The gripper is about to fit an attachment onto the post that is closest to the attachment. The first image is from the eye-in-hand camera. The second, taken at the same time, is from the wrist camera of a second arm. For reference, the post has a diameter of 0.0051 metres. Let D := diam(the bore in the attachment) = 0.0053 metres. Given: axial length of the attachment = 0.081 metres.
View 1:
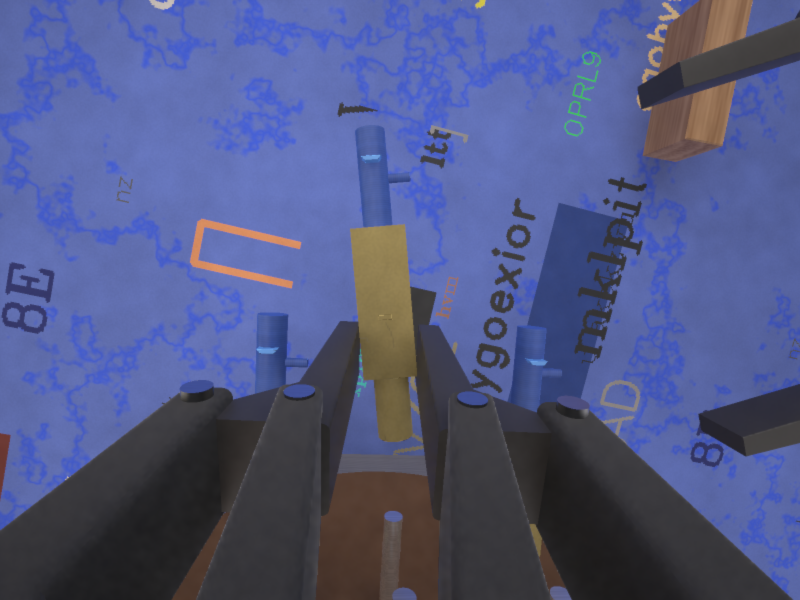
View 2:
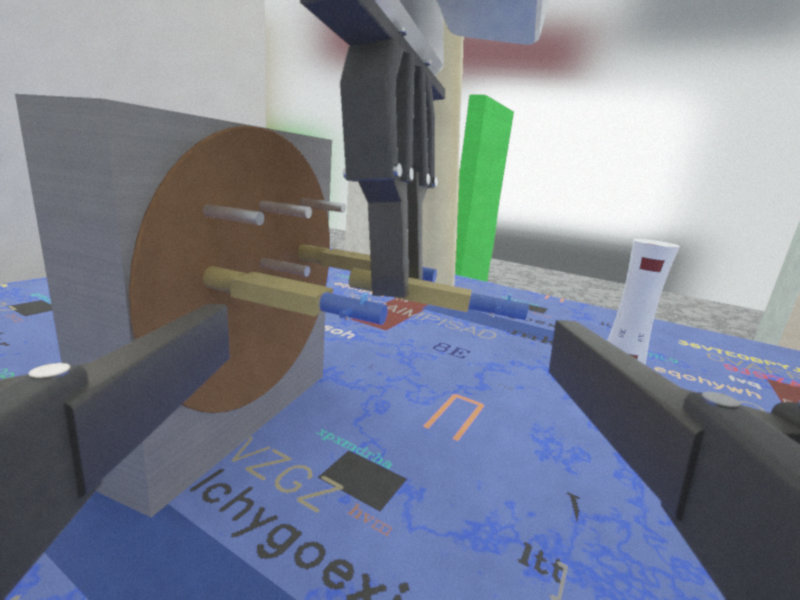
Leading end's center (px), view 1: (395, 435)
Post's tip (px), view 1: (393, 516)
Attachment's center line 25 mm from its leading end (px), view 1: (388, 345)
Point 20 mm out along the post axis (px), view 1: (397, 447)
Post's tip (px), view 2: (307, 271)
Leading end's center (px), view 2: (351, 277)
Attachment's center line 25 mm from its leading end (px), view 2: (402, 287)
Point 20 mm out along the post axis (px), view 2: (343, 278)
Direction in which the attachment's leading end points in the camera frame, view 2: [-0.97, -0.19, 0.17]
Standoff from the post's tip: 23.8 mm
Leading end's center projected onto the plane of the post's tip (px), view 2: (308, 269)
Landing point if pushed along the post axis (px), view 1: (390, 518)

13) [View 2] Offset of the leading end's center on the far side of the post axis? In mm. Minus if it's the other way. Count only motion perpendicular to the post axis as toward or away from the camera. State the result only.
0.6

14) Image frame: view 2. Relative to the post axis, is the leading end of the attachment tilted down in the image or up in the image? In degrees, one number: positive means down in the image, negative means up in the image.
0

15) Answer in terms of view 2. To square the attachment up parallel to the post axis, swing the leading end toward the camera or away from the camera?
Away

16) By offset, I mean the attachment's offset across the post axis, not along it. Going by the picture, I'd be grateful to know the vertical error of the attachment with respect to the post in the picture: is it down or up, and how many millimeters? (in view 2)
Up, 1.2 mm

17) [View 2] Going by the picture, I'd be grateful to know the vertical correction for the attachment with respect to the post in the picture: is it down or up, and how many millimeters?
Down, 1.2 mm

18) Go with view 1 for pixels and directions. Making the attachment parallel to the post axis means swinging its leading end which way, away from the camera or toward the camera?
Away
